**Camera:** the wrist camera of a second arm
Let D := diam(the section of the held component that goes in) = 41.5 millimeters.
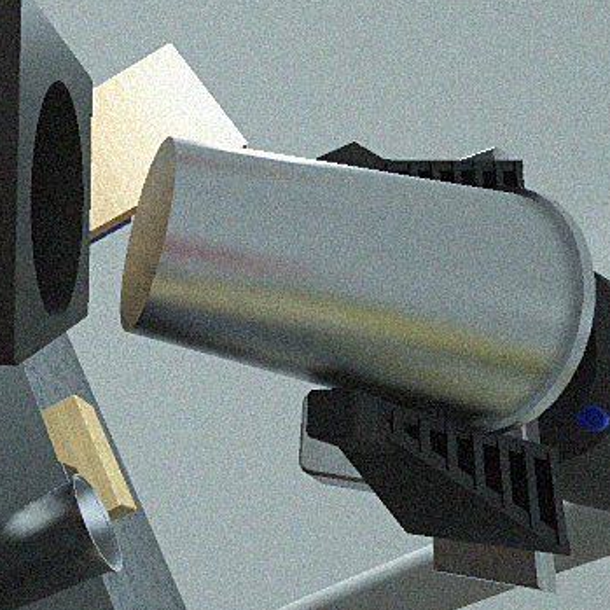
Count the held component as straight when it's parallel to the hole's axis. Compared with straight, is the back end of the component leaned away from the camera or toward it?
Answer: Away from the camera
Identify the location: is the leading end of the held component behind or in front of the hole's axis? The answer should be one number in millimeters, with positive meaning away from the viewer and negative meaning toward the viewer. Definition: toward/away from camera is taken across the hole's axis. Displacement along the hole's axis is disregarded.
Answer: +14
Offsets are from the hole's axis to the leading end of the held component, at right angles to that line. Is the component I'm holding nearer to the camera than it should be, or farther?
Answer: It's farther than it should be.
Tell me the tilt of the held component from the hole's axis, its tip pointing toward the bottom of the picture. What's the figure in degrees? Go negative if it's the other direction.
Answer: -12
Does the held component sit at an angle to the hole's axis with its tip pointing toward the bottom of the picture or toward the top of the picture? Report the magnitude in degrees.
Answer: up, 12°
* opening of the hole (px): [61, 200]
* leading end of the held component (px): [145, 233]
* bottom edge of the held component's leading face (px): [123, 330]
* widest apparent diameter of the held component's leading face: 200 px
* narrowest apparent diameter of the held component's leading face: 35 px
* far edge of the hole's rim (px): [83, 203]
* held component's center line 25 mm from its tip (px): [261, 259]
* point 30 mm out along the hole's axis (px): [223, 202]
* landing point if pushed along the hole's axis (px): [75, 232]
